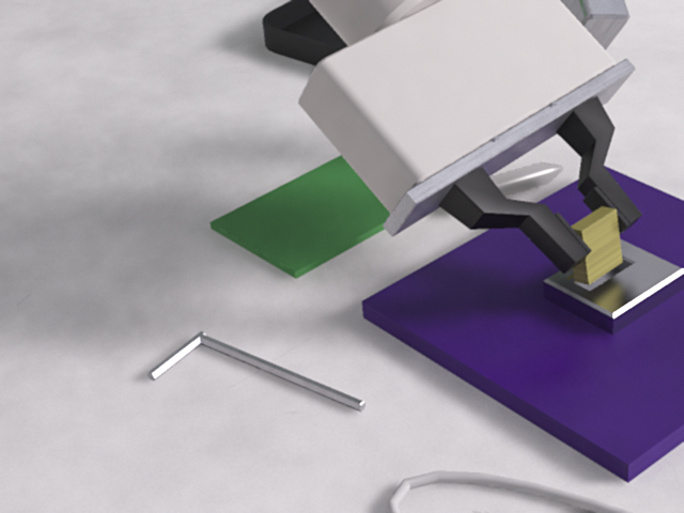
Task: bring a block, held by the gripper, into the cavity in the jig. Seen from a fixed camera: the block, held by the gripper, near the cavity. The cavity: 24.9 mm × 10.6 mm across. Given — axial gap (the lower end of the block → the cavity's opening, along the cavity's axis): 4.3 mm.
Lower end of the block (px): [598, 272]
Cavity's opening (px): [601, 270]
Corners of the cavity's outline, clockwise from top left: [568, 278], [611, 251], [632, 262], [589, 289]
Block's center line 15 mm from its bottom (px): [594, 236]
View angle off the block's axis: 64°
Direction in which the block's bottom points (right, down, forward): [0.19, 0.89, 0.41]
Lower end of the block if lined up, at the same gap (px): [601, 260]
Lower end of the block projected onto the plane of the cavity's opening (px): [598, 281]
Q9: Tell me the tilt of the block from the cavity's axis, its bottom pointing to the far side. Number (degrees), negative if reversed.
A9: -8
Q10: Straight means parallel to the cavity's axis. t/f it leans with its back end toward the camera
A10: false
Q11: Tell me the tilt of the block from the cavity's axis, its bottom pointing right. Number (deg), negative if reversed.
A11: 7
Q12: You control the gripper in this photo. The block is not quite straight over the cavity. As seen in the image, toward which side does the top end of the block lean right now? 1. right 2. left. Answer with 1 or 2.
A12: 2
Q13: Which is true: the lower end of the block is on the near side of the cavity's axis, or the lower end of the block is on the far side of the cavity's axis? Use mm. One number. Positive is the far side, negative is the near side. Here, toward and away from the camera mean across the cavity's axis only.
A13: -8
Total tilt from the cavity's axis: 11°
